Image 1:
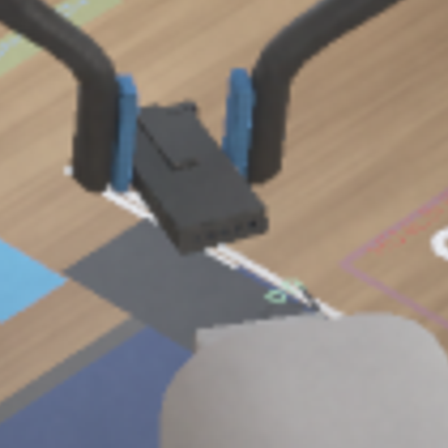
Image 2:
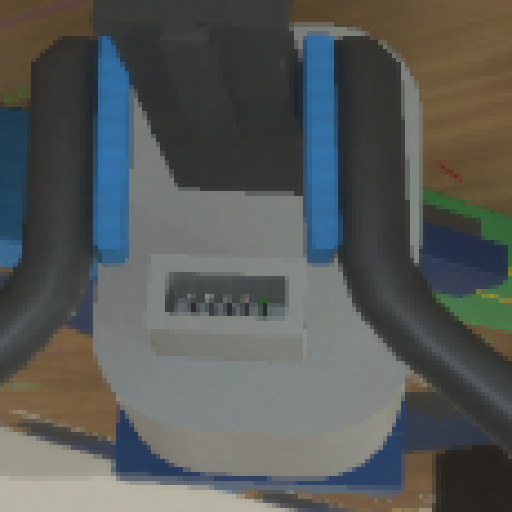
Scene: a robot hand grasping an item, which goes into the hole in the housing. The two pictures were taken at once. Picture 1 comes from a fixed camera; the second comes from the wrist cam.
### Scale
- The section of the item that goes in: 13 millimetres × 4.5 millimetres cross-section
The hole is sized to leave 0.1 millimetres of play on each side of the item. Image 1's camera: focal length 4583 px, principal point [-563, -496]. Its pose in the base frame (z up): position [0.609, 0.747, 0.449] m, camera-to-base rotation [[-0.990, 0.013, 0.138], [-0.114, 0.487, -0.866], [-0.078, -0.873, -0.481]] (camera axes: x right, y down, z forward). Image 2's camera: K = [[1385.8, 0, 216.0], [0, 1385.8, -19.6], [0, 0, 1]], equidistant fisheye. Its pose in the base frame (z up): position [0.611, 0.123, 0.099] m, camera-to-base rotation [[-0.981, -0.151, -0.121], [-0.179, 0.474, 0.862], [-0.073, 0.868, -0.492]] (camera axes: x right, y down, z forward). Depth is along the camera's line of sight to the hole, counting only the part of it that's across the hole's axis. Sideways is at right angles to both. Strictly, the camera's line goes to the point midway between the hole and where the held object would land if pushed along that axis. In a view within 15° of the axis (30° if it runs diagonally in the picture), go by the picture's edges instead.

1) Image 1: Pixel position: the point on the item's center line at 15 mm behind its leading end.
[182, 176]
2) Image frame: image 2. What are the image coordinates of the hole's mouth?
[226, 294]
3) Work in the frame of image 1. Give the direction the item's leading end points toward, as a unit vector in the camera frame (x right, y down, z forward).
[0.23, 0.38, -0.89]
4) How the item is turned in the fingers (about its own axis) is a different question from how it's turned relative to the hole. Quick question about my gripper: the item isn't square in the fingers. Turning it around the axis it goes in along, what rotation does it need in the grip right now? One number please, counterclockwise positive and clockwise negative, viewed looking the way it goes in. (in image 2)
8°
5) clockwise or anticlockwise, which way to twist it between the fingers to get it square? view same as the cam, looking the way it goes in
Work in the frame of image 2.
anticlockwise
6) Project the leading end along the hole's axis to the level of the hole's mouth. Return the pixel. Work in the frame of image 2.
[259, 267]
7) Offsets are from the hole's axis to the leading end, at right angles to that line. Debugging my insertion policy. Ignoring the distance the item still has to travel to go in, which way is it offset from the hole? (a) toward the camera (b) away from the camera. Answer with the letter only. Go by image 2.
b
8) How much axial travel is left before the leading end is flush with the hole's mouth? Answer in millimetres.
28.4 mm
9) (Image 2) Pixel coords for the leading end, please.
[249, 171]
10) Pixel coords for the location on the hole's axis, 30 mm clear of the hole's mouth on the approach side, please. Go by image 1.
[196, 209]
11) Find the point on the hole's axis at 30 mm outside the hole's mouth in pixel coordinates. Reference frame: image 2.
[207, 197]
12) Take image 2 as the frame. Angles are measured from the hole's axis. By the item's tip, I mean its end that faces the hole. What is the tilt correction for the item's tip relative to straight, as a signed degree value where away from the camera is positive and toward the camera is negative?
+6°
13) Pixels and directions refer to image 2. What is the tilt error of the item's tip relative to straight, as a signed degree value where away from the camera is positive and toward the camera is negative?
-6°
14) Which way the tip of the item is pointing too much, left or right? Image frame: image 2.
It points too much to the right.
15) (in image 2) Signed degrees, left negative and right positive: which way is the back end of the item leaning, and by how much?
-6°
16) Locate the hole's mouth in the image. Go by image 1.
[258, 347]
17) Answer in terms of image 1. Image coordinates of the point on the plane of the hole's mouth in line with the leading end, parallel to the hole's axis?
[284, 363]
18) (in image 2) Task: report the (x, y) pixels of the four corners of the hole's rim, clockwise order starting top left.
[167, 271], [288, 277], [285, 318], [163, 312]
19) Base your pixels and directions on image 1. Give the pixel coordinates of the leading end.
[224, 232]
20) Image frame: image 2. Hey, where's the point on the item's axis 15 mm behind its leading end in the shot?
[221, 89]
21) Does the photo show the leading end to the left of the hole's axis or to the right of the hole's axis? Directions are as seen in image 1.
right
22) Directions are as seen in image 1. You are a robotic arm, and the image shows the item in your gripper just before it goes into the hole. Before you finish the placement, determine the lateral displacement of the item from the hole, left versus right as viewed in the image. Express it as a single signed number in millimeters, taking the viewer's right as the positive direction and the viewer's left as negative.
+2.1 mm
